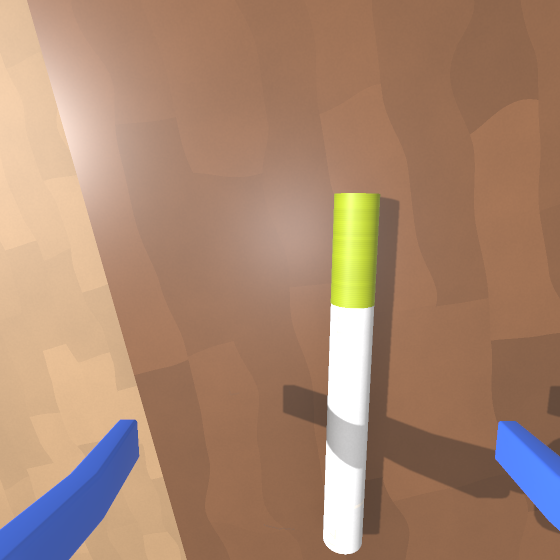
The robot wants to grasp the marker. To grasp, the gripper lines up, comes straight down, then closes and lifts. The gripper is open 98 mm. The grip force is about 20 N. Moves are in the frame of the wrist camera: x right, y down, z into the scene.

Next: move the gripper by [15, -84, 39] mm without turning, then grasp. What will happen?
The fingers miss it, and close on air.

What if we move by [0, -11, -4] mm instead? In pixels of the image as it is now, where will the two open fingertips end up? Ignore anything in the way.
[133, 402] and [503, 403]

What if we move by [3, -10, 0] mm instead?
[150, 401] and [508, 402]

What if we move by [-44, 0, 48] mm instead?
[67, 392] and [319, 392]

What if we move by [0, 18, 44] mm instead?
[177, 442] and [436, 443]

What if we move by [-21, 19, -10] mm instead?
[39, 531] and [434, 533]

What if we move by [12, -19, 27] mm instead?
[200, 351] and [488, 352]
